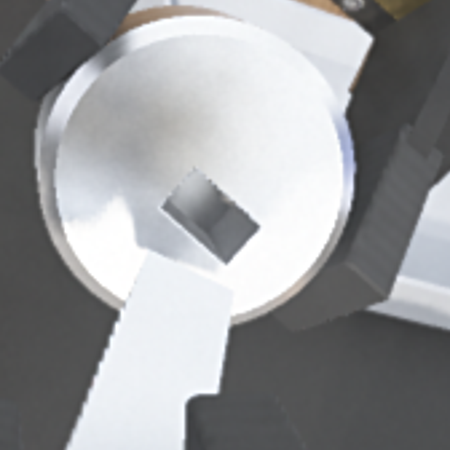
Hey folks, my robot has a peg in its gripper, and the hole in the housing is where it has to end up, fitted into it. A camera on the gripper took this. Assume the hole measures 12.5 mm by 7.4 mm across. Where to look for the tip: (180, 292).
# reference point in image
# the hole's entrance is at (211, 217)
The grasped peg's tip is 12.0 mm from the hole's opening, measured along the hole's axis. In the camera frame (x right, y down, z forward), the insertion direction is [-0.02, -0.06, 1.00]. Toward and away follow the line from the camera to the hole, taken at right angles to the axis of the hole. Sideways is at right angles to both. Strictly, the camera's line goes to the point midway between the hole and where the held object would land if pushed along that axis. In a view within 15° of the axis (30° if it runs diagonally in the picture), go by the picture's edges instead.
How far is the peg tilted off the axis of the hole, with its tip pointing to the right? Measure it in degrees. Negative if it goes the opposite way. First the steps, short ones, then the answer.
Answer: Tip at (180, 292)
30 mm back along its center line: (149, 401)
If it were straight, that would be at (222, 385)
The difference has a component of 72.6 px to the left
At about 9.6 px/mm, that's 72.6 / 9.6 = 7.6 mm
Its tail end leans asin(7.6 / 30) = 15° that way, so its tip points to the right
Answer: 15
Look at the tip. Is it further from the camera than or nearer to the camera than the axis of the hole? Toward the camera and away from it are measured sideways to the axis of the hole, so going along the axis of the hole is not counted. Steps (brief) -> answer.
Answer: Tip at (180, 292), hole at (211, 217)
Gap along the axis ≈ 12.0 mm
Pushed straight in, it lands at (168, 264)
Its miss has a component of 20.4 px further from the camera
Scale that way ≈ 7.04 px/mm
Offset = 20.4 / 7.04 = 2.9 mm
Answer: further
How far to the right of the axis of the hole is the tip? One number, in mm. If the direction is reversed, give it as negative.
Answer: -8.3
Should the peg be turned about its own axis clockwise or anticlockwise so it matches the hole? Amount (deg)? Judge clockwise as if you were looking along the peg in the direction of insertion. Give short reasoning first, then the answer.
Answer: Across its tip, its midline runs from (138, 271) to (224, 312)
Matched to the hole, that would run from (146, 259) to (215, 324)
So it's rolled about 19° anticlockwise
Answer: 19° clockwise
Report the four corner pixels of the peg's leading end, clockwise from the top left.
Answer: (148, 248), (234, 289), (213, 335), (127, 294)
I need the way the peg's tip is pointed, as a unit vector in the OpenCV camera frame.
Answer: [0.23, -0.12, 0.97]
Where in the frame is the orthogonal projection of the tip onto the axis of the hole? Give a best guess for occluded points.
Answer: (226, 242)
